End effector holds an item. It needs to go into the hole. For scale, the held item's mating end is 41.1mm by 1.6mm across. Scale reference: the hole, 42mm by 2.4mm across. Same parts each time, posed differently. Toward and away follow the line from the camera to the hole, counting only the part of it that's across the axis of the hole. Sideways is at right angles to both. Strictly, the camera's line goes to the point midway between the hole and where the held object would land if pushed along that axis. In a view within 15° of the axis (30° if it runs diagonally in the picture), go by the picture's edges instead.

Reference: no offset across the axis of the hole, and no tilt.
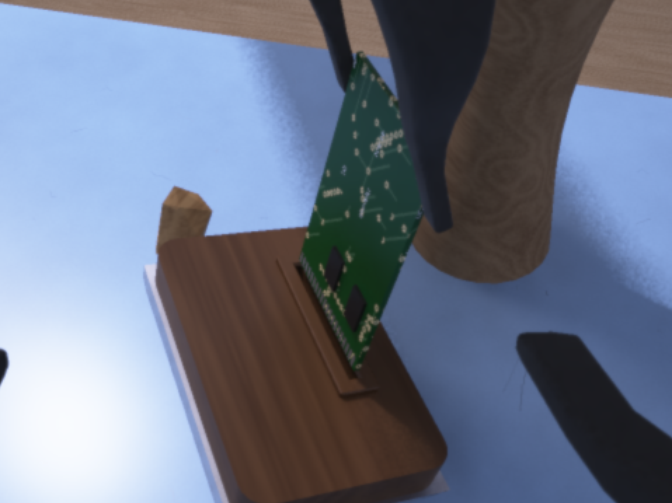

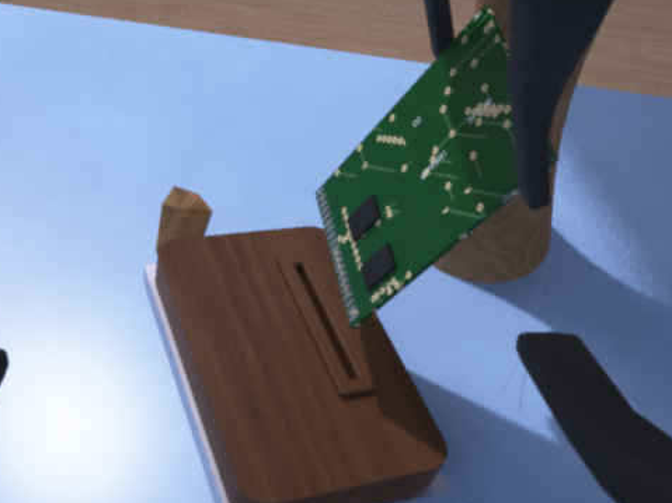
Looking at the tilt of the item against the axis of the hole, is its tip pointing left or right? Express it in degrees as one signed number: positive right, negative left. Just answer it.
-21.5

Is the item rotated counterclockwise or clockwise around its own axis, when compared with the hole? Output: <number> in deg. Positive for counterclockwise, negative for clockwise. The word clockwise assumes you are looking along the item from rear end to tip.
-3.7

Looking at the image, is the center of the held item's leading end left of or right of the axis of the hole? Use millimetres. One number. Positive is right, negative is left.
-3

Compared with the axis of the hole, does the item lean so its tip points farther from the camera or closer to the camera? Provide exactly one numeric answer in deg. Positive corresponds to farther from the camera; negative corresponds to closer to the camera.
1.2

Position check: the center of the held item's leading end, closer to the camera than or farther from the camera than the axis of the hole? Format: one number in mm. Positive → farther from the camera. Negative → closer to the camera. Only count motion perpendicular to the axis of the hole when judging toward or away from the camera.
1

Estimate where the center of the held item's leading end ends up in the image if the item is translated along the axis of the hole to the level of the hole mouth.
(316, 312)

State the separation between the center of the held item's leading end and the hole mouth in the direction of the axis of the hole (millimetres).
20 mm

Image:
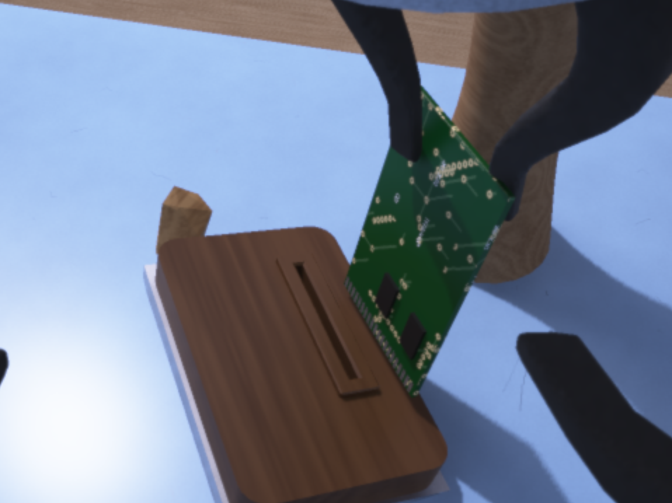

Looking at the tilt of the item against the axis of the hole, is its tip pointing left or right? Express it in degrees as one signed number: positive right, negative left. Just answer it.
0.6

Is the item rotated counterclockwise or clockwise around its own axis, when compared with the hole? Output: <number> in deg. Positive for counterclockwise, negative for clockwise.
2.8

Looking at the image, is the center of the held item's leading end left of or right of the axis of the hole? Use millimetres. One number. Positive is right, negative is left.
15

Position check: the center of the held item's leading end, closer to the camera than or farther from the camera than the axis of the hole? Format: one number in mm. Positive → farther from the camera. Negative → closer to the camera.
-1

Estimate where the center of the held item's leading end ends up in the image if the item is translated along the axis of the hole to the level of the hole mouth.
(376, 340)

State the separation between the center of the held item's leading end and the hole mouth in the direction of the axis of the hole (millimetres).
1 mm

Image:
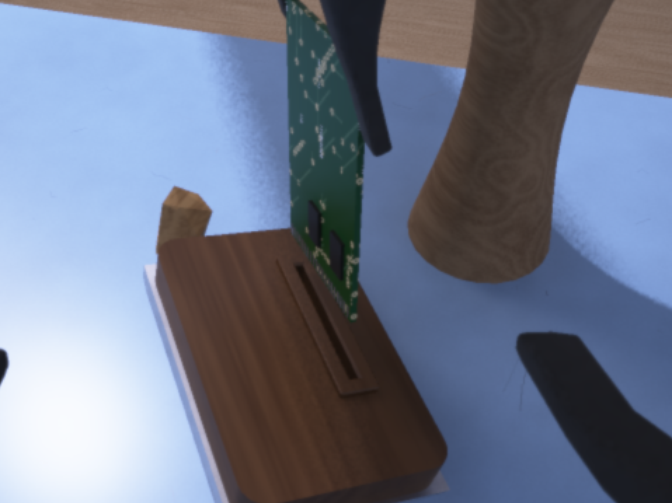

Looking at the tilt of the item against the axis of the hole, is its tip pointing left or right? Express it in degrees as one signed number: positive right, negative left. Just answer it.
13.3

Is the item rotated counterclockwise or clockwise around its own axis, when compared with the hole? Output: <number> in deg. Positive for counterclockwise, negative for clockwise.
0.1

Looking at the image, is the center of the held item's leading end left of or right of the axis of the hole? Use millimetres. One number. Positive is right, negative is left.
-5

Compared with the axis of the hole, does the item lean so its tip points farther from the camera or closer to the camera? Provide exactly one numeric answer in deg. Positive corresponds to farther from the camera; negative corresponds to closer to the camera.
-3.2

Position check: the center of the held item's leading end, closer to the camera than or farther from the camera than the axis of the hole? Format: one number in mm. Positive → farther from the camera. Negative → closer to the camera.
2

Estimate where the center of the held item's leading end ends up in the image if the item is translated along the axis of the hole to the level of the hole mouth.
(310, 308)

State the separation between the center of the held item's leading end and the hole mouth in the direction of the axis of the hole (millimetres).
13 mm

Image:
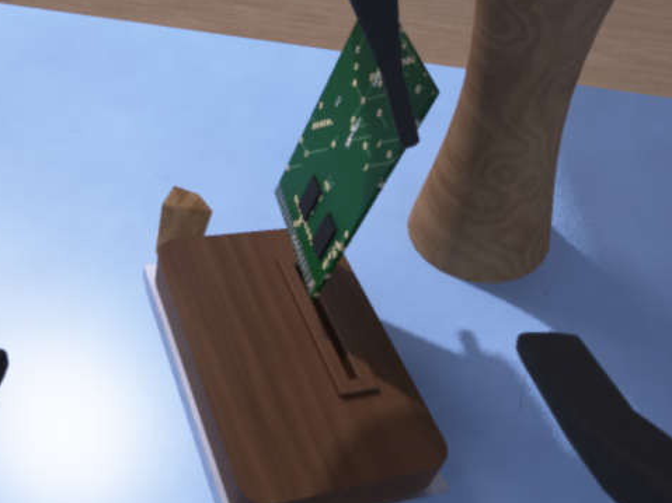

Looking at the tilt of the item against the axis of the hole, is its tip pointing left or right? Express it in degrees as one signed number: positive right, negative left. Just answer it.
-10.2

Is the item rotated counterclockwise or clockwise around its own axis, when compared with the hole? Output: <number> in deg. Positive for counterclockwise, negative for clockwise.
-4.9

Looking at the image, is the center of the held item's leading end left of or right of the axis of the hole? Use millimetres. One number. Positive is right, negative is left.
-14

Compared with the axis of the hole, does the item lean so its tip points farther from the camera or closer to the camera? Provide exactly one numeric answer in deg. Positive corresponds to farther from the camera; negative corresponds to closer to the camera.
-3.0

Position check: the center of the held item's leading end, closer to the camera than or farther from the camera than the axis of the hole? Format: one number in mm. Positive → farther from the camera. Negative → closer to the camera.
15

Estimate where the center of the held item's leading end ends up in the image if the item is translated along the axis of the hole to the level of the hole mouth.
(287, 267)

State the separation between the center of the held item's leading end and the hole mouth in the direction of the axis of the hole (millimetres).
9 mm

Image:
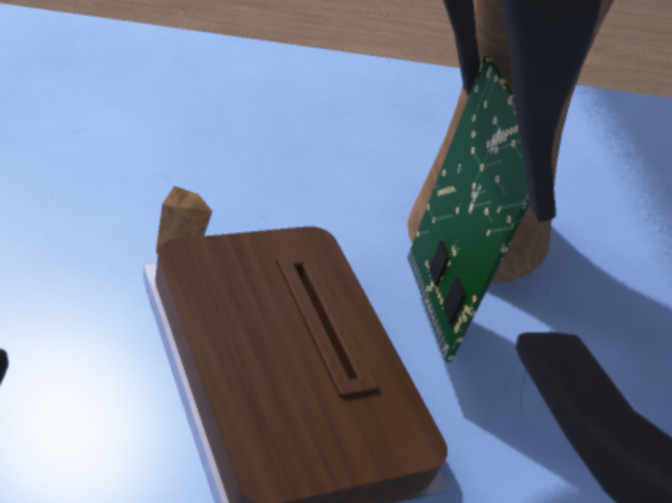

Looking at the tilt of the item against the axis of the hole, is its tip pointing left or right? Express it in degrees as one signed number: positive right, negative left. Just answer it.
1.3

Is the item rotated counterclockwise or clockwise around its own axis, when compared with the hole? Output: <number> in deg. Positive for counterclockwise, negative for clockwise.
-11.3

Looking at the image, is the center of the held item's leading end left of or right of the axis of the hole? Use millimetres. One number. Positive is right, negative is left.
25

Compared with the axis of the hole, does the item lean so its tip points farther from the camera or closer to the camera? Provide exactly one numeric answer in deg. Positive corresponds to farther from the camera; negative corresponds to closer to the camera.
-1.7

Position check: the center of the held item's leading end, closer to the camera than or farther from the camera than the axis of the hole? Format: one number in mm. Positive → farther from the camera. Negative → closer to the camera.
17

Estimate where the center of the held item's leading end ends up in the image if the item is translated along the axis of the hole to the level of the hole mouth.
(425, 311)

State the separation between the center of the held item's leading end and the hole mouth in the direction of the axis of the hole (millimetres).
2 mm

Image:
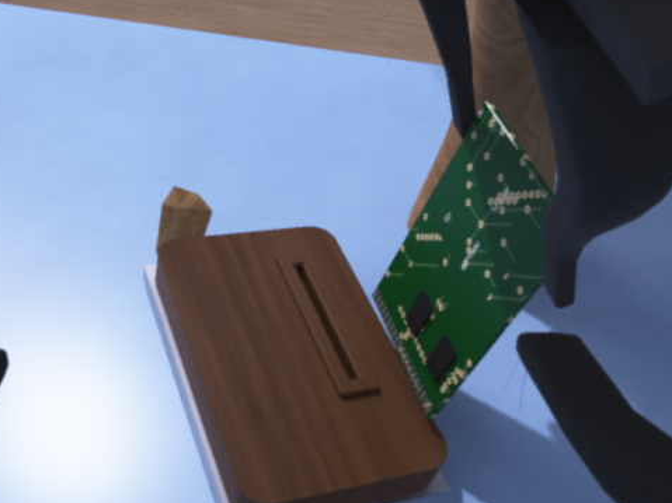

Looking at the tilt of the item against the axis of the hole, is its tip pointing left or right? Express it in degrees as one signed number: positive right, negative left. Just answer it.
-6.9

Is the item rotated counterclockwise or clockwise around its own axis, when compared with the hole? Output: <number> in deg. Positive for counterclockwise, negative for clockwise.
-2.3

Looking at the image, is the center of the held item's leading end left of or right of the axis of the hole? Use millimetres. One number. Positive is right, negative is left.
22

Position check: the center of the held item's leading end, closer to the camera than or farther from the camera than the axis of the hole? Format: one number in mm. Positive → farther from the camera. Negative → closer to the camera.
-4

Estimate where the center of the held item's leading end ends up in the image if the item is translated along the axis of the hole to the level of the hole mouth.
(398, 359)

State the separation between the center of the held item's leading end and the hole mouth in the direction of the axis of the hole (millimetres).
2 mm

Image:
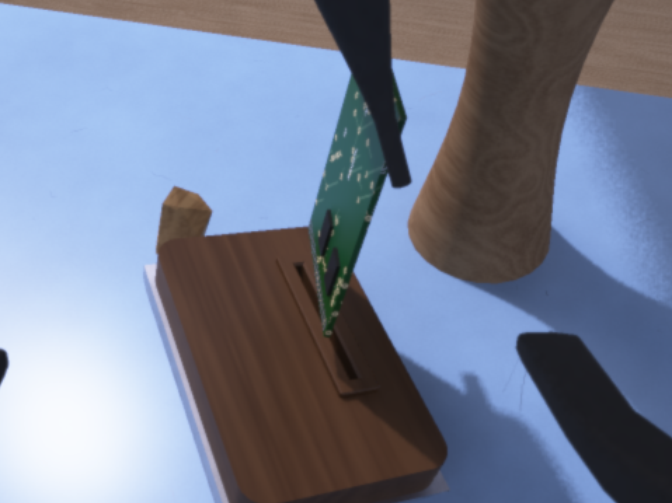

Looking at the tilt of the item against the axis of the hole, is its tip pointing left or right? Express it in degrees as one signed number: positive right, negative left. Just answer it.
0.0

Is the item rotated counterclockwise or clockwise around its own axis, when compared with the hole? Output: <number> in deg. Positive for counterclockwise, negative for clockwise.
-15.2

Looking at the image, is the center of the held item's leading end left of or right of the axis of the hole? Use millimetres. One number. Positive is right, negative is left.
-5

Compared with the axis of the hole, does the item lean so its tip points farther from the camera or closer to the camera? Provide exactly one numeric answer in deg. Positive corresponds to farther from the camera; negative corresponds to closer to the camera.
0.0

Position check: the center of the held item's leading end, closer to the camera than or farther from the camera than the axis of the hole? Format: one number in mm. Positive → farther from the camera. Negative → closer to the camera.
4

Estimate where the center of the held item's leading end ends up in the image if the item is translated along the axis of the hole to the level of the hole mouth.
(311, 301)

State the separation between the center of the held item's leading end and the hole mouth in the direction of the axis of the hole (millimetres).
9 mm
